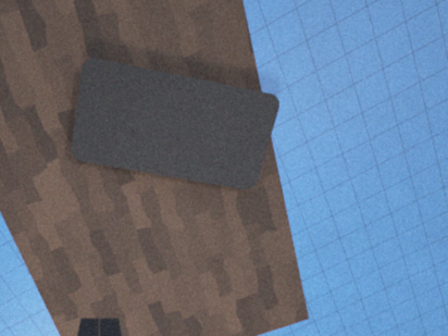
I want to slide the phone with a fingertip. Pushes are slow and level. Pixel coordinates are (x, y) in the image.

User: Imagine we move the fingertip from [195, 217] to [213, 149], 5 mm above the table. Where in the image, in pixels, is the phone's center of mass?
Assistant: [173, 128]

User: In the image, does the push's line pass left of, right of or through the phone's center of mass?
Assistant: Right of it

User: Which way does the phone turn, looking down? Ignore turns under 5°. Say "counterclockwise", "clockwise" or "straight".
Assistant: counterclockwise
